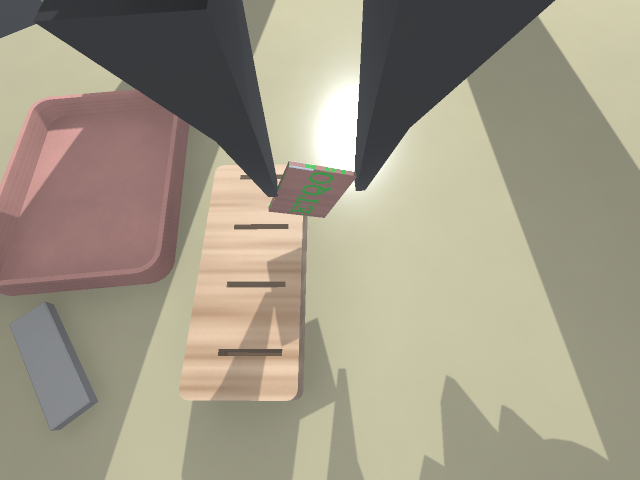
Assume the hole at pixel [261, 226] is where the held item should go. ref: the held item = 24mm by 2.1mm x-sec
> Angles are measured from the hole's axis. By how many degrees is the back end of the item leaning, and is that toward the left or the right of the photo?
20.3°, toward the right.
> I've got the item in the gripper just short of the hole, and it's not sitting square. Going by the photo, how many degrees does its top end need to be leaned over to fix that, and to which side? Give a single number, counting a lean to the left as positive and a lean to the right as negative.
20.3°
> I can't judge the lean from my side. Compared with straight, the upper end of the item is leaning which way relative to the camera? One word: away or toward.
toward
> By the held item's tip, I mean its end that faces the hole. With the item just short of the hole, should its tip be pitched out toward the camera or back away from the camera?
Out toward the camera
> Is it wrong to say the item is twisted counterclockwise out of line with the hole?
No
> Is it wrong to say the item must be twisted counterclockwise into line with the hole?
Yes
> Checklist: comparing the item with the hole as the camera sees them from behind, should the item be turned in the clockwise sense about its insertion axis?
Yes
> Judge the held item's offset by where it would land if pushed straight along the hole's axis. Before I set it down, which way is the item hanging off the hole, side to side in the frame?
Right
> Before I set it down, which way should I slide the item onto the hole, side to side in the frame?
Left
